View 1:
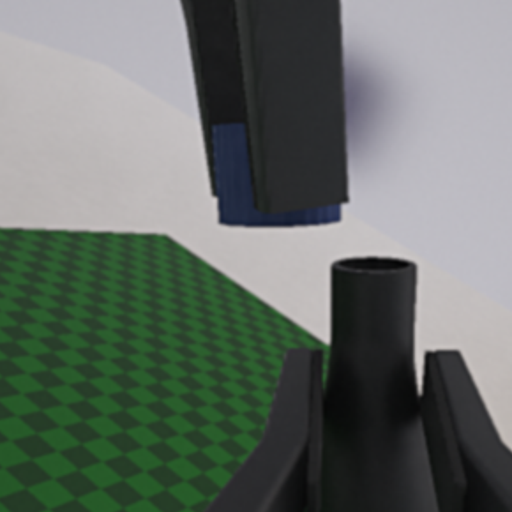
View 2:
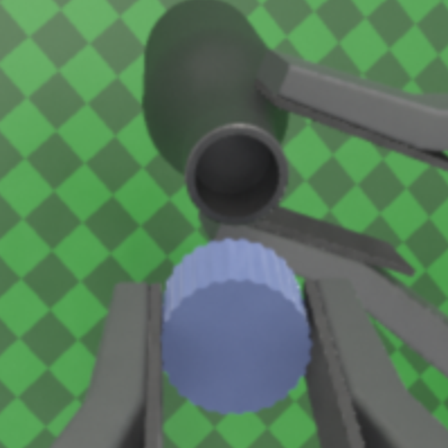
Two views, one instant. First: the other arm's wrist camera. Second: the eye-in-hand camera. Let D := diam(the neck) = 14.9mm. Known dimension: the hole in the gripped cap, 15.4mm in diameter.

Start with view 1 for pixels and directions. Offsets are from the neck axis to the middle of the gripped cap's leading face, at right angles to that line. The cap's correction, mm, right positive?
16 mm

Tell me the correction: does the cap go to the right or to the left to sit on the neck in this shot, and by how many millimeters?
To the right, 16 millimeters

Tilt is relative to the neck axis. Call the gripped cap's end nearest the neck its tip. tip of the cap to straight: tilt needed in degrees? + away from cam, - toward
+3°

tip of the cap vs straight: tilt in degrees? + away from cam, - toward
-3°

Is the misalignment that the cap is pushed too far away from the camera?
No

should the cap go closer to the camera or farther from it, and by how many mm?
farther from the camera, 5 mm

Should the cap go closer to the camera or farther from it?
Farther
